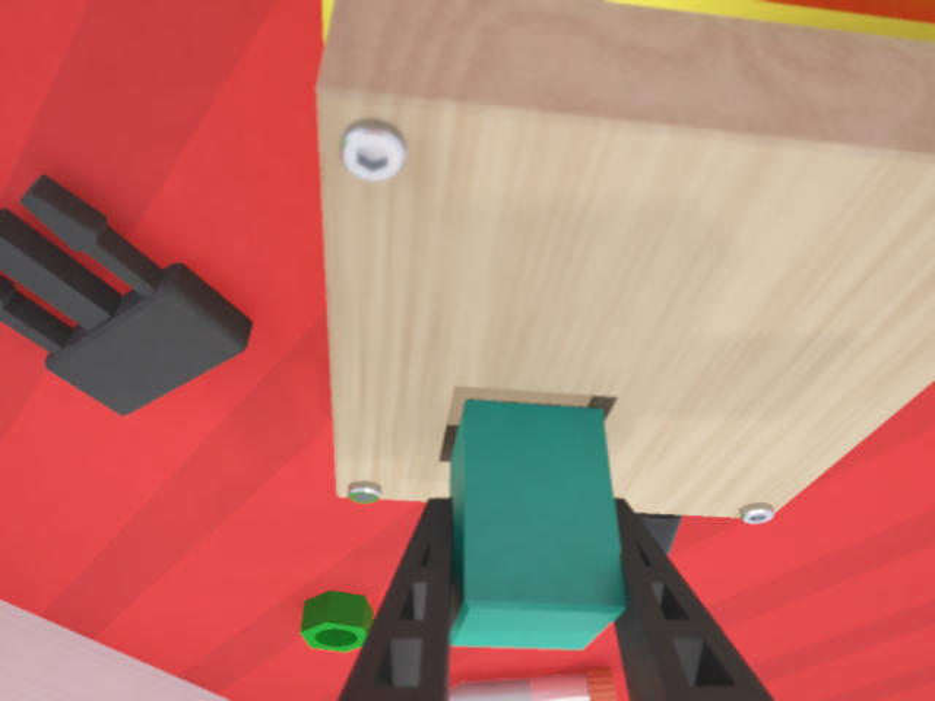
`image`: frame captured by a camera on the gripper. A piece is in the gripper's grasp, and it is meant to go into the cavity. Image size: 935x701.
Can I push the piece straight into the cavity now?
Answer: Yes. It's lined up and straight, so guide it straight in.

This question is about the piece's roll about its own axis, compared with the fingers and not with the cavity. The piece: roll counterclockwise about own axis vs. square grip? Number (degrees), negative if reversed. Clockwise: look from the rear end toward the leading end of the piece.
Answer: -7

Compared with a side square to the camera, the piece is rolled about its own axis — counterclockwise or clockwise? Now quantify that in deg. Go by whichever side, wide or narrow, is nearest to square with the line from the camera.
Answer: clockwise, 12 deg

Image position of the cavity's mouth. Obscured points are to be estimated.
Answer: (521,431)

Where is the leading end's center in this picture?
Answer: (521,434)

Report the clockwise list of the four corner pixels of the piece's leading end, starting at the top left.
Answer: (469,398), (596,407), (565,464), (454,457)

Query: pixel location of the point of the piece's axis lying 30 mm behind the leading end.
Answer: (530,620)

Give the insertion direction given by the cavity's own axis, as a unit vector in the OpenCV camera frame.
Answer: [0.00, -0.81, 0.58]

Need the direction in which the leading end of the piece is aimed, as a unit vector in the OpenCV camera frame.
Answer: [0.00, -0.81, 0.58]

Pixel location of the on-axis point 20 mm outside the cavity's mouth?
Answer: (527,549)

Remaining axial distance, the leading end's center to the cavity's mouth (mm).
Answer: 0 mm

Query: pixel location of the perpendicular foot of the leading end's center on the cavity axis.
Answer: (521,432)

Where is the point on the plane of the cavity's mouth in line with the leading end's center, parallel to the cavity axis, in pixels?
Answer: (521,433)
